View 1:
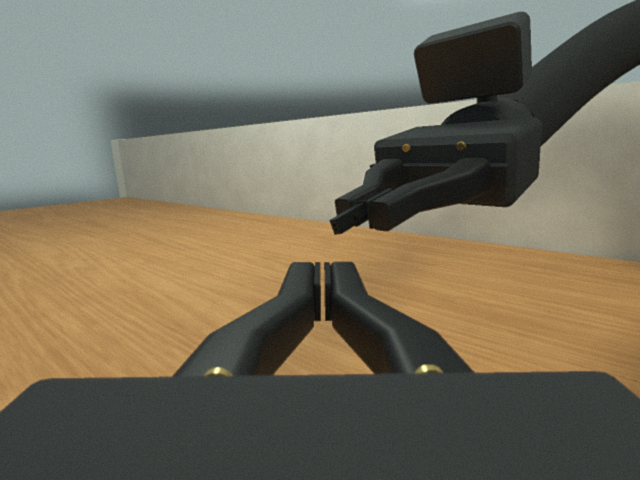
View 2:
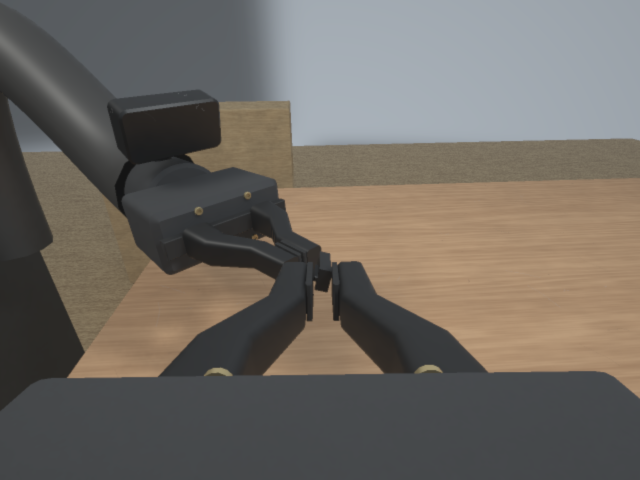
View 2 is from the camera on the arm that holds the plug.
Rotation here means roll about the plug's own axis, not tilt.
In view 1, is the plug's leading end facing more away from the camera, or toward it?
Toward
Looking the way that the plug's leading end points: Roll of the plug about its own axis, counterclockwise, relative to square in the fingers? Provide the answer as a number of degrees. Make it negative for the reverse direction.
-14
